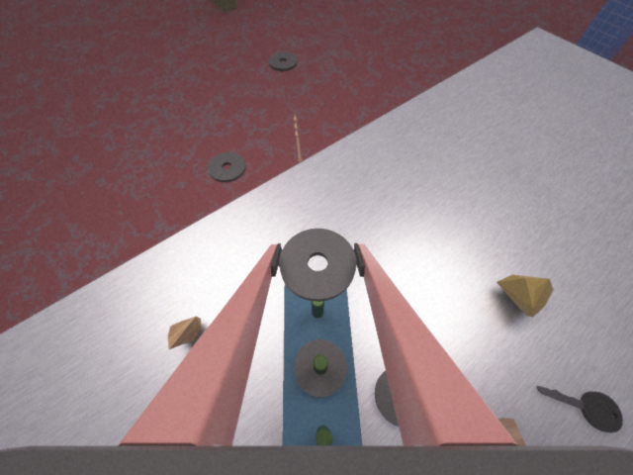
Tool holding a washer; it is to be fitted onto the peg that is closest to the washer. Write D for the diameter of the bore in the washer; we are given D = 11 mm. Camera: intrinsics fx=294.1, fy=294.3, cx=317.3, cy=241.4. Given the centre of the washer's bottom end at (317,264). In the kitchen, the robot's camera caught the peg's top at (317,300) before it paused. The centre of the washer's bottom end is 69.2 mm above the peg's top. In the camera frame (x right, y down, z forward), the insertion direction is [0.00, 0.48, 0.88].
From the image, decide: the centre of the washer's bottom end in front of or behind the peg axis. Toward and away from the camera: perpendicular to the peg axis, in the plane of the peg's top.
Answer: In front
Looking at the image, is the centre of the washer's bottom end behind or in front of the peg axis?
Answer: In front
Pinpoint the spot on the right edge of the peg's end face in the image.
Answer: (323,300)
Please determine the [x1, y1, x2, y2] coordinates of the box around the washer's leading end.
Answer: [280, 232, 355, 301]
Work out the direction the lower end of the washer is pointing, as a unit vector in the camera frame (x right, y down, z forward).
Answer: [0.00, 0.48, 0.88]
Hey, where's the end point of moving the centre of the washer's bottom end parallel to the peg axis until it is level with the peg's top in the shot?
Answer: (317,302)
